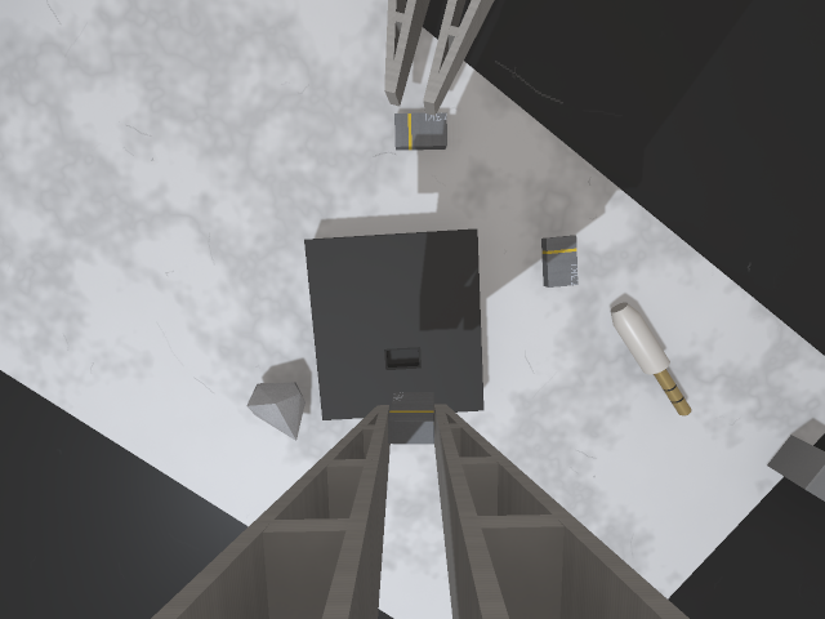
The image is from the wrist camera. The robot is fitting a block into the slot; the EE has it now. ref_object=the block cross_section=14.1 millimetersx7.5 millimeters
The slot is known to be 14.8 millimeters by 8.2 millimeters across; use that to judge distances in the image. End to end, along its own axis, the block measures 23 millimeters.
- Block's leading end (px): [414, 401]
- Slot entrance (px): [403, 358]
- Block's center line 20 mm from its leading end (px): [411, 427]
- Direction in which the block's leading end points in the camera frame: [0.05, -0.19, 0.98]
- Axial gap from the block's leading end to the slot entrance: 43.4 mm

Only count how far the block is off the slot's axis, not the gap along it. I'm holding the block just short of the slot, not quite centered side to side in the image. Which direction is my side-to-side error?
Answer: Rightward.

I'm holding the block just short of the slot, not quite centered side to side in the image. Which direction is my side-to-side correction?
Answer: Leftward.

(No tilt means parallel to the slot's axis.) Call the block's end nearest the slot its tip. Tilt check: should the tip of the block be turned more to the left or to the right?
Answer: left

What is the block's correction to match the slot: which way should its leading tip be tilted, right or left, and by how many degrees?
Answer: Left, 3.5 degrees

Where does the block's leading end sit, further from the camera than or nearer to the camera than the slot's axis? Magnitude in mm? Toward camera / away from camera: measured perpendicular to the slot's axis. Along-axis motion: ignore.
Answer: Further, 3.4 mm

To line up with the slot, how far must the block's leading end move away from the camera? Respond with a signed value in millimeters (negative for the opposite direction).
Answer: -3.4

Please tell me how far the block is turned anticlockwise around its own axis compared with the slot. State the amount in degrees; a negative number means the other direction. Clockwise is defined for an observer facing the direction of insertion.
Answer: -2.6
